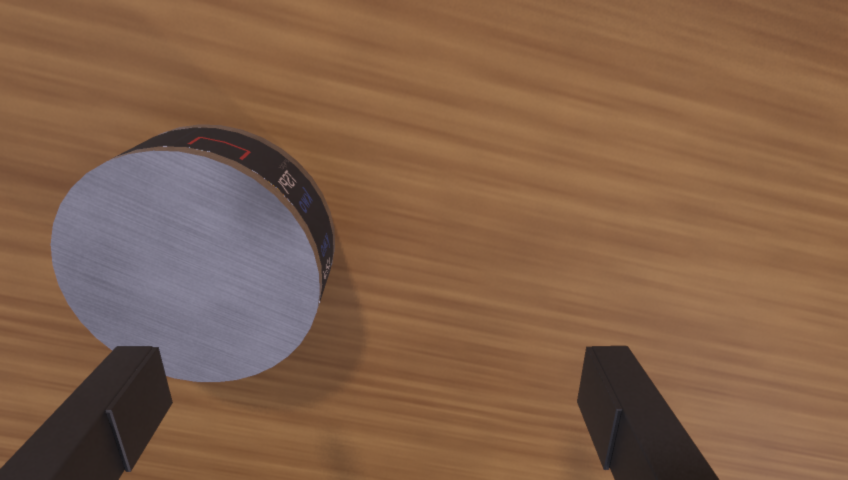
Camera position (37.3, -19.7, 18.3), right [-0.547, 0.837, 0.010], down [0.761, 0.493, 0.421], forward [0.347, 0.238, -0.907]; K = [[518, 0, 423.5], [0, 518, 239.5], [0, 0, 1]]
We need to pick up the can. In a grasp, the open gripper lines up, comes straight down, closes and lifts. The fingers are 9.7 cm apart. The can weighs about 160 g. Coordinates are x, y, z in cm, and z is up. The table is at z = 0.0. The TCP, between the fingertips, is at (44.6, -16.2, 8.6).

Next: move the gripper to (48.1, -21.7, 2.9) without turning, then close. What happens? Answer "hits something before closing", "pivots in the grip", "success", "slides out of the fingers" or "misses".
success

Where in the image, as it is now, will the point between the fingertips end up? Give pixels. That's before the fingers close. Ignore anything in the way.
(191, 263)

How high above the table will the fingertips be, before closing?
2.9 cm
